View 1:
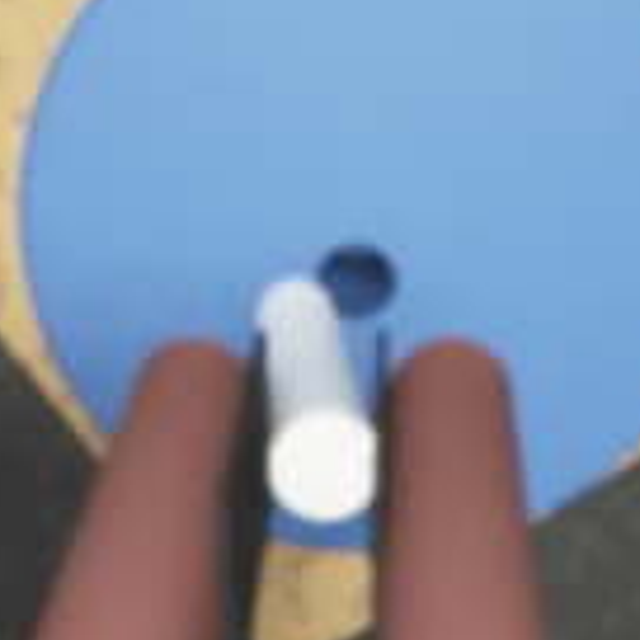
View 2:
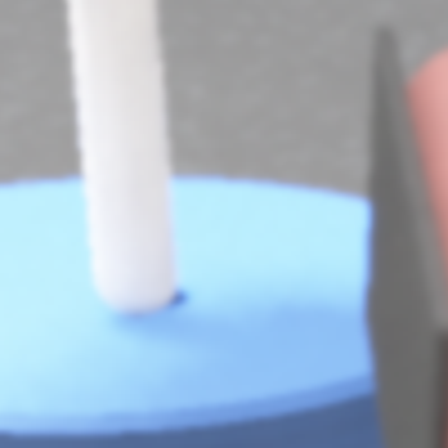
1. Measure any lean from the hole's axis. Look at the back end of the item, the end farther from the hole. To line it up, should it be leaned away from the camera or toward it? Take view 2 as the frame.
Toward it
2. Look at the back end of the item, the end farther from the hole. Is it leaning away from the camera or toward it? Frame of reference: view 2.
Away
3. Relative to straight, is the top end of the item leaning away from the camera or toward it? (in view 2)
It leans 7 degrees away from the camera.
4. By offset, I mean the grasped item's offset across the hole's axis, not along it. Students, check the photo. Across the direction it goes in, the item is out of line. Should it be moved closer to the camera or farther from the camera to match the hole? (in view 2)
Farther
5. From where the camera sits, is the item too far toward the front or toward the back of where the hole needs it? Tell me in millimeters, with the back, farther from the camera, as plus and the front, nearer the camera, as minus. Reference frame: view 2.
-8 mm
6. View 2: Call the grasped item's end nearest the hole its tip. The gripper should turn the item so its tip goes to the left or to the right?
So the tip goes to the left.
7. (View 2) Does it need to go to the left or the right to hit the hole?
right
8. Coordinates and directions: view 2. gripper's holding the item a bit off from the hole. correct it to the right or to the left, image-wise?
to the right
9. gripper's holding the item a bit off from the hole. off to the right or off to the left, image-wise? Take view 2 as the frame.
to the left
